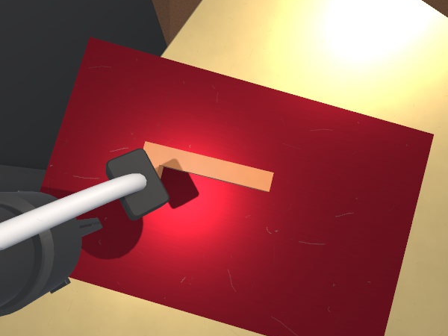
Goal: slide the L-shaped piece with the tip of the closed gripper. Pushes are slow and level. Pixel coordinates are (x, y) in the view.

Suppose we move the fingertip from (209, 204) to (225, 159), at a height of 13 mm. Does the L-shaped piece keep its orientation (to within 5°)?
No
